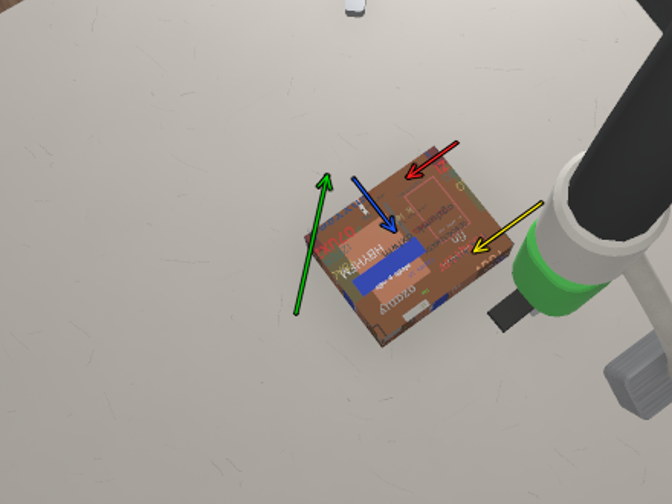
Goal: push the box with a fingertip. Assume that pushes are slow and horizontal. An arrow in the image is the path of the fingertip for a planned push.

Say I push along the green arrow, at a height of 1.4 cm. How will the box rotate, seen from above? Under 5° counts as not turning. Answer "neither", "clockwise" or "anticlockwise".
clockwise
